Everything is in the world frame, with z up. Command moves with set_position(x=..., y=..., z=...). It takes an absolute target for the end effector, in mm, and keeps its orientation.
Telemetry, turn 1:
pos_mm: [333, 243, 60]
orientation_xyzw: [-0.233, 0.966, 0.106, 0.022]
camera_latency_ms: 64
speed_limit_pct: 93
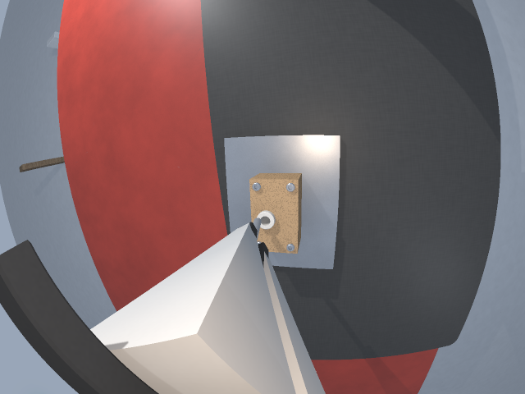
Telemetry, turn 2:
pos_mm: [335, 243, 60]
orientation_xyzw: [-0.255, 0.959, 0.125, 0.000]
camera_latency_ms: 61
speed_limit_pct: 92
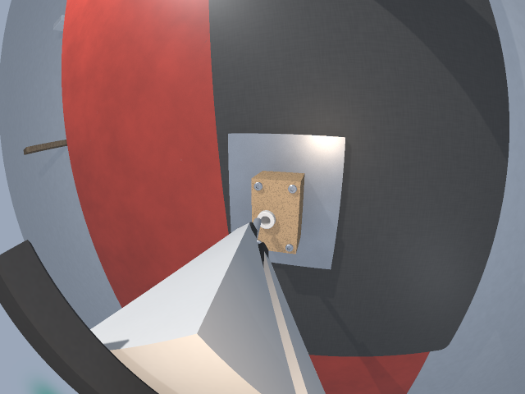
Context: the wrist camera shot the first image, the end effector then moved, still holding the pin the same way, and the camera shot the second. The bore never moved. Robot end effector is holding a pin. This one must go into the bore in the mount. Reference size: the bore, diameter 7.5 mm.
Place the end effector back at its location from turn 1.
set_position(x=333, y=243, z=60)
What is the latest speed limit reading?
92%
